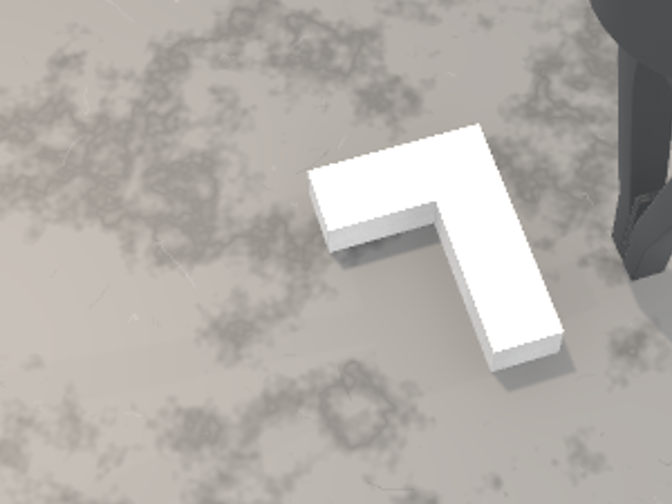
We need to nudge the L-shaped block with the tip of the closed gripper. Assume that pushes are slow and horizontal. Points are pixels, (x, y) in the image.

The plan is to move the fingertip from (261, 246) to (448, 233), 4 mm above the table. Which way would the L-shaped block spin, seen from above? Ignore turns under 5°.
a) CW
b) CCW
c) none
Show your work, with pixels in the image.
In the image, it goes mostly right.
The center of mass is at (448, 229). Projected to the push's height, it's at (448, 235).
The push's line passes through the center of mass.
Pushing right, through the center of mass, slides it with almost no turn.
Answer: c
